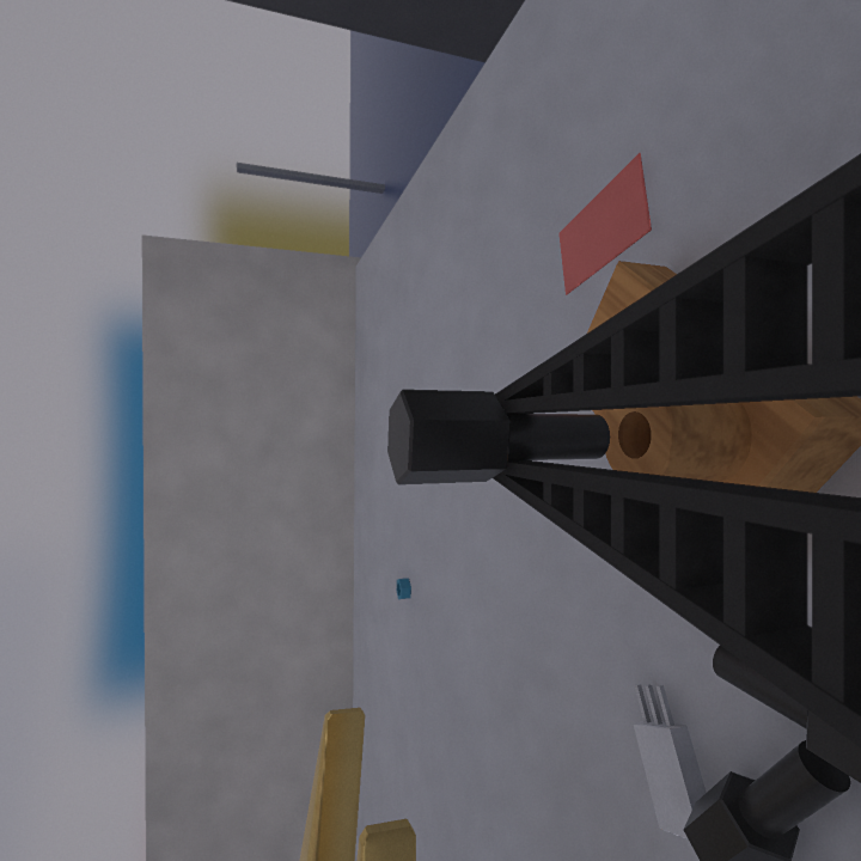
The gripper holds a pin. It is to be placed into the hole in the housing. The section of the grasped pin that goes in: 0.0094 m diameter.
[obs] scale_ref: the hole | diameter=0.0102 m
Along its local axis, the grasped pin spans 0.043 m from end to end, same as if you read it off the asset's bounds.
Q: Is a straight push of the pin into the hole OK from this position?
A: Yes. It's lined up and straight, so slide it straight in.
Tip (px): [595, 436]
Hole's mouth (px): [634, 435]
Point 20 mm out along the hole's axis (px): [552, 435]
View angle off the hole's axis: 50°
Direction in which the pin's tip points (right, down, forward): [0.95, 0.00, 0.31]
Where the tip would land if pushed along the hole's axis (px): [634, 436]
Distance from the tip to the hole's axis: 0 mm
